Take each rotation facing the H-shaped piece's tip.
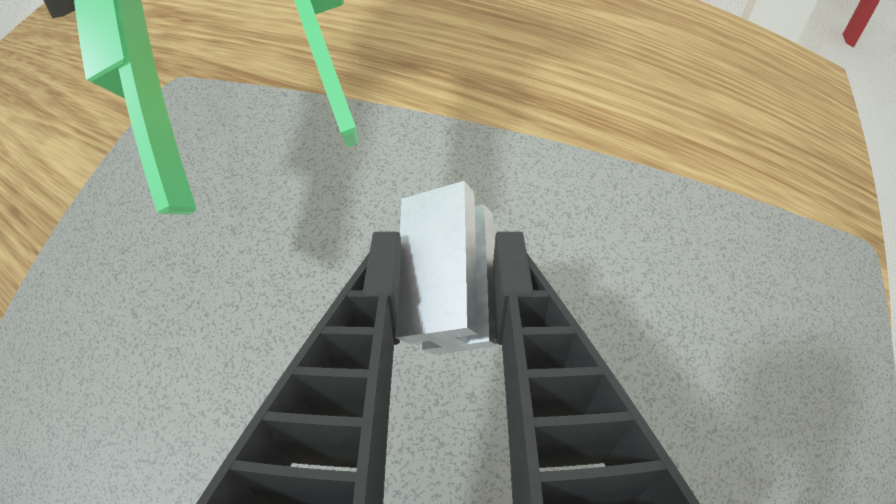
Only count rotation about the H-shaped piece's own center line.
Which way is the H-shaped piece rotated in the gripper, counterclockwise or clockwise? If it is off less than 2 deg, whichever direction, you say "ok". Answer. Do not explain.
clockwise
